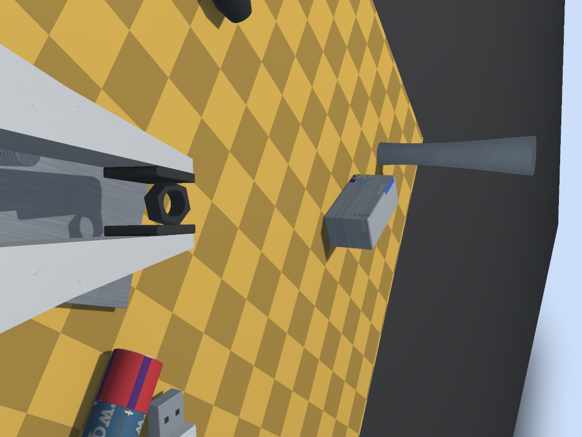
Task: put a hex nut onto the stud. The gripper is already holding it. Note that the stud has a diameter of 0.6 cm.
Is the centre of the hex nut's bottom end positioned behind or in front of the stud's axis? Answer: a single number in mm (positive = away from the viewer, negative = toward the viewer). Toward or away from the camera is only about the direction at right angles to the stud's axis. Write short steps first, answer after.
Leading end at (160, 203), stud at (29, 151)
Gap along the axis ≈ 2.0 mm
Pushed straight on, it lands at (154, 203)
Its miss has a component of 123.9 px away from the viewer
Scale that way ≈ 3.3 px/mm
Offset = 123.9 / 3.3 = 37.5 mm
Final answer: +37.5
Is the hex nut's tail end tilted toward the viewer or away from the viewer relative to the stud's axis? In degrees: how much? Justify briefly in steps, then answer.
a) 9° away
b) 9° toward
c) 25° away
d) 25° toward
Leading end at (160, 203)
10 mm back along its center line: (188, 202)
If it were straight, that would be at (193, 205)
The difference has a component of 4.1 px toward the viewer
At about 2.52 px/mm, that's 4.1 / 2.52 = 1.6 mm
Its tail end leans asin(1.6 / 10) = 9° that way, so its leading end points away from the viewer
Final answer: b
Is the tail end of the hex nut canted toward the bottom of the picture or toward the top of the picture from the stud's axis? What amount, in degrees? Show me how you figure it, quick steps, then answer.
Leading end at (160, 203)
10 mm back along its center line: (188, 202)
If it were straight, that would be at (193, 205)
The difference has a component of 3.2 px toward the top of the picture
At about 4.2 px/mm, that's 3.2 / 4.2 = 0.8 mm
Its tail end leans asin(0.8 / 10) = 5° that way, so its leading end points toward the bottom of the picture
Final answer: 5° up
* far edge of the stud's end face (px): (41, 152)
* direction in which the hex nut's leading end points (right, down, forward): [-0.80, 0.01, 0.61]
